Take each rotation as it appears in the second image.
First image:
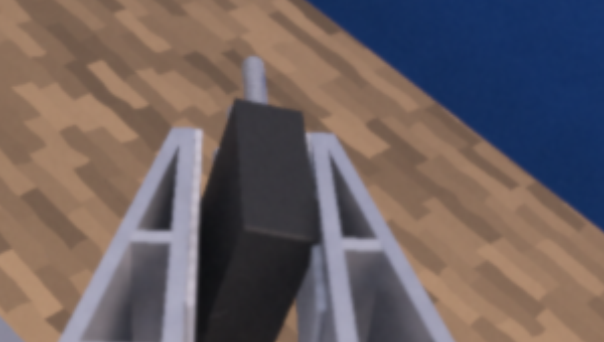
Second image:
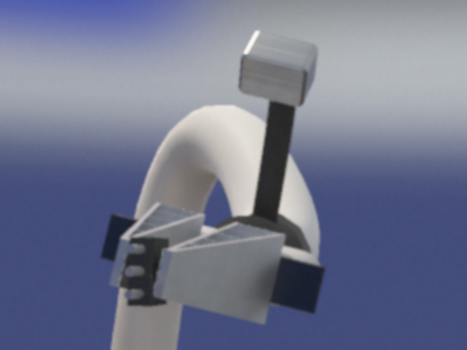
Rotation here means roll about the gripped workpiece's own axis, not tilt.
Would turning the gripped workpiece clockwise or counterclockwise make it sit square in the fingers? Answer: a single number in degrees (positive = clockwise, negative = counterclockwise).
13

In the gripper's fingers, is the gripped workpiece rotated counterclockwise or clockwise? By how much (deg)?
13° counterclockwise
